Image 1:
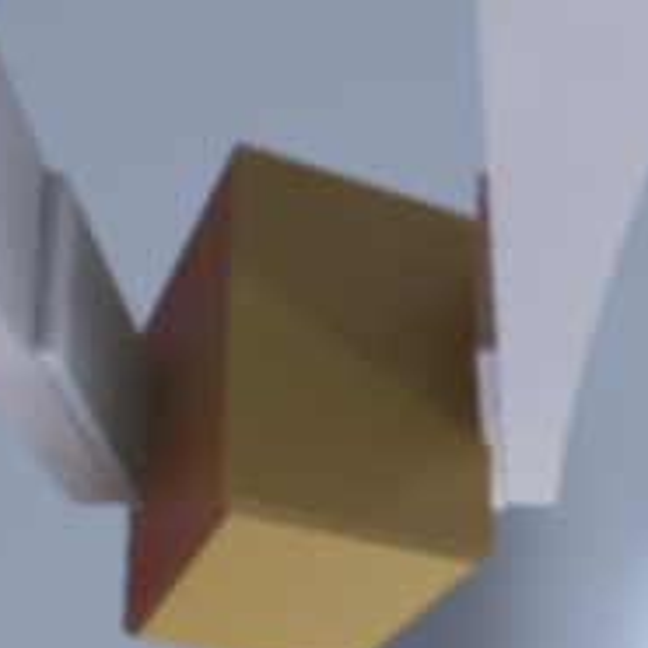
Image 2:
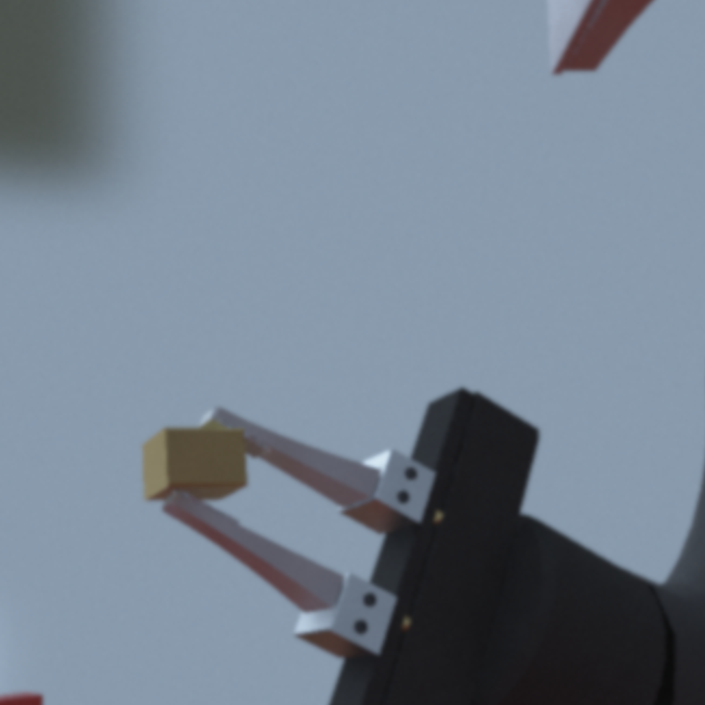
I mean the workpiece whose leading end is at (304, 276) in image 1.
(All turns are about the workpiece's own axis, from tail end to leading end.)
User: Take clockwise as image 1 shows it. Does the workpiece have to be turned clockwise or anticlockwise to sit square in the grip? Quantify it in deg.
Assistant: anticlockwise, 27.8°

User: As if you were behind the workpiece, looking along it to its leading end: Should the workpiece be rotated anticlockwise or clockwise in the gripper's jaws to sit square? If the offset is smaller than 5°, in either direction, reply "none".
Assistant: anticlockwise

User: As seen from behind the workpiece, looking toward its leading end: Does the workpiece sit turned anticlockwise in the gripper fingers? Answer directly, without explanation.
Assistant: no

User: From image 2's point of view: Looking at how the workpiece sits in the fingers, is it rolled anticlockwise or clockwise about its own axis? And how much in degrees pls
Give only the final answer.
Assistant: anticlockwise, 27.8°
